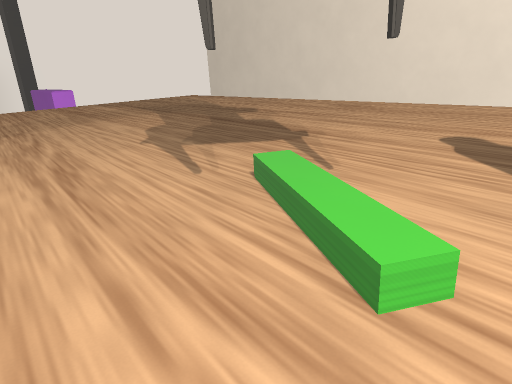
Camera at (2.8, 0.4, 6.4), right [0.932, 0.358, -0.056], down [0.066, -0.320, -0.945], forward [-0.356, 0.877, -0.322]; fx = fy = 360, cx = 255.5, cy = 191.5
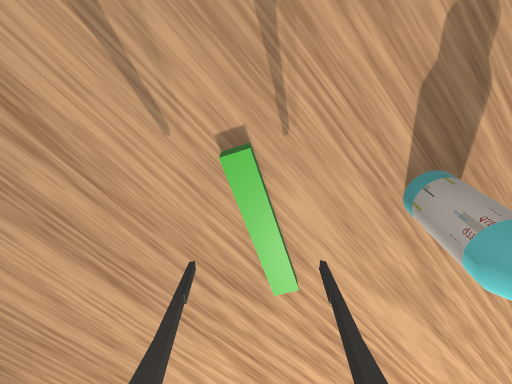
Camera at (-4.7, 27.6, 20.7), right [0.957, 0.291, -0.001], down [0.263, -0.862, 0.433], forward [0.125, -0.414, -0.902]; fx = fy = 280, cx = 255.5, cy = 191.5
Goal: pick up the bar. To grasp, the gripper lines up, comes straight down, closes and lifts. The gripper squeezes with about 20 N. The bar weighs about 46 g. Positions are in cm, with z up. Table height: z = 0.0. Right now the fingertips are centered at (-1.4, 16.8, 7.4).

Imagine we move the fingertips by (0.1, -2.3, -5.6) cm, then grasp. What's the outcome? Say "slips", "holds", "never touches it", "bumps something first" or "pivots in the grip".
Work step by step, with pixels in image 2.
Open fingertips: (204, 241) and (296, 240)
Their height above the table: 1.8 cm
Way in: clear.
Between the pads: nothing. They close 0.3 cm short of it.
Answer: never touches it
